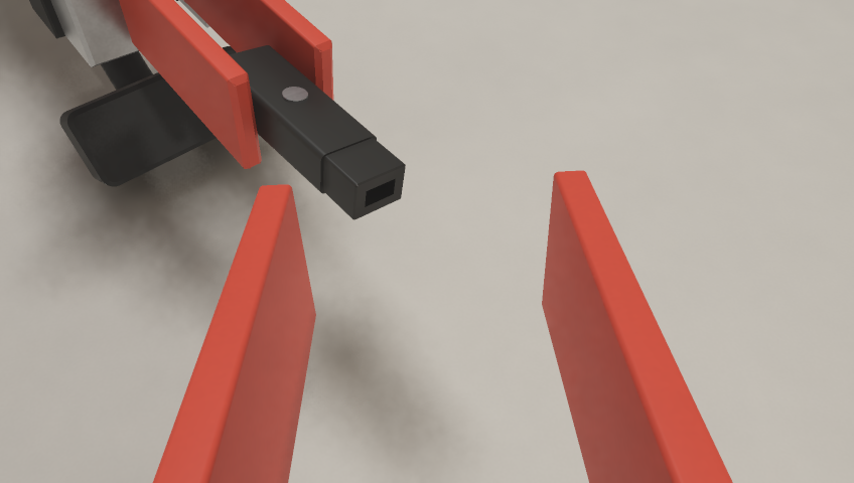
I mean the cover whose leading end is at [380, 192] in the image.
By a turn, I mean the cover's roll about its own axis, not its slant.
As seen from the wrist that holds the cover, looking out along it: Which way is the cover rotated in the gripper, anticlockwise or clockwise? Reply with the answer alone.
Anticlockwise
